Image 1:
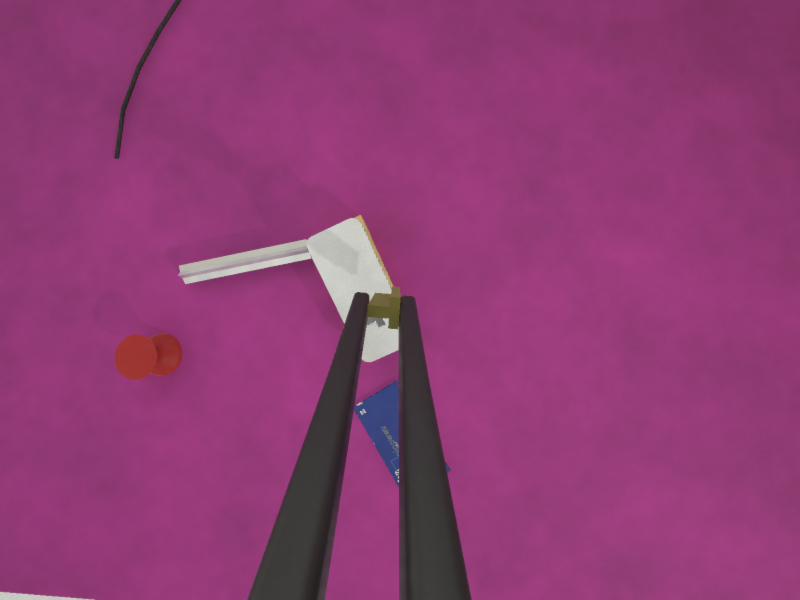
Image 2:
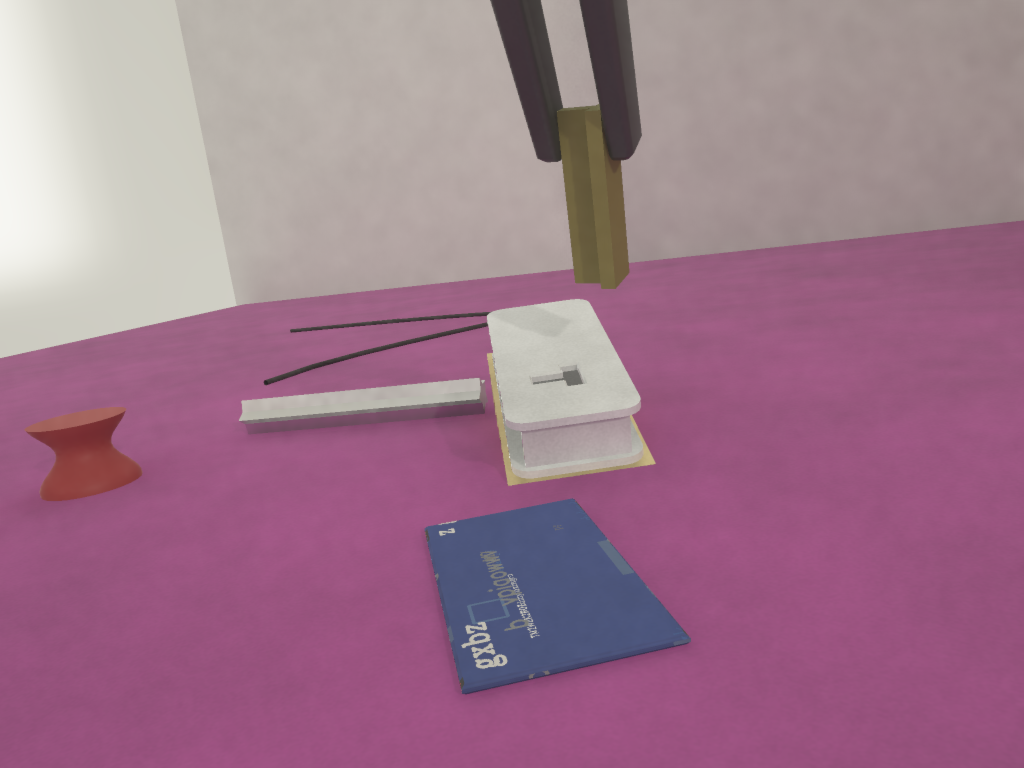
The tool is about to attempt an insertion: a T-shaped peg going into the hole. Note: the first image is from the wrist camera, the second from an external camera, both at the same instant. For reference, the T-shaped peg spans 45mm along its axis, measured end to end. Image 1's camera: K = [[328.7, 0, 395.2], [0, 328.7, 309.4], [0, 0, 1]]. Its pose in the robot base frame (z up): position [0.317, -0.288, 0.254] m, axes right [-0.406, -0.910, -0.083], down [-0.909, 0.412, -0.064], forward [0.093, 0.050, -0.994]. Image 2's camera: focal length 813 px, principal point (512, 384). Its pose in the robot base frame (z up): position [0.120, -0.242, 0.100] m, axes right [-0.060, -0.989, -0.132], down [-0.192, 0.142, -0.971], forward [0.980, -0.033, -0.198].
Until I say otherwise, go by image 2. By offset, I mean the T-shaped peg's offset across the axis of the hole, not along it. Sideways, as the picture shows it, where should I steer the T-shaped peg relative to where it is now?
Further left

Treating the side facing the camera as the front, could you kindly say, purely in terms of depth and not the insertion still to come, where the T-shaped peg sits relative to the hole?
Behind it

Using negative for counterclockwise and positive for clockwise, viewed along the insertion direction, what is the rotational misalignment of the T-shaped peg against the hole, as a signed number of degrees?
+29.0°

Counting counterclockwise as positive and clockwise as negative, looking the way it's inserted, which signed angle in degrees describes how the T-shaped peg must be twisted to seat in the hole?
29.0°

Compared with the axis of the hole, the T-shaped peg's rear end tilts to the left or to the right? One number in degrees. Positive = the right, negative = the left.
-1.2

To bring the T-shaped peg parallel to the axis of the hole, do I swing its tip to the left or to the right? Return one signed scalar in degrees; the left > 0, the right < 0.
+1.2
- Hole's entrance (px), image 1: (370, 319)
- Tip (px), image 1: (386, 298)
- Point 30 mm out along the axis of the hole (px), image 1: (367, 329)
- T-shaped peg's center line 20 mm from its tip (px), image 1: (385, 303)
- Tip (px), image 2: (600, 280)
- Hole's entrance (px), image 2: (556, 376)
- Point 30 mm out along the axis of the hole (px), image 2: (545, 270)
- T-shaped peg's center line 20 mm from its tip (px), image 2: (593, 208)
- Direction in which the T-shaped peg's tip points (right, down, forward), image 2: [0.14, 0.90, 0.42]
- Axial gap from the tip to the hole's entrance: 21.9 mm
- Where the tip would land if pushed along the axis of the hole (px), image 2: (605, 353)
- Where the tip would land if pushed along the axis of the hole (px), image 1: (387, 293)

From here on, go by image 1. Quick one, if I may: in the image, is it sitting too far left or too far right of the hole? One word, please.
right

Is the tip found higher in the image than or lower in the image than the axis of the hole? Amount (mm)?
15.5 mm higher

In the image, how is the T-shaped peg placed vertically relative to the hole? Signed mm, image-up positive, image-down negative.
+15.5 mm
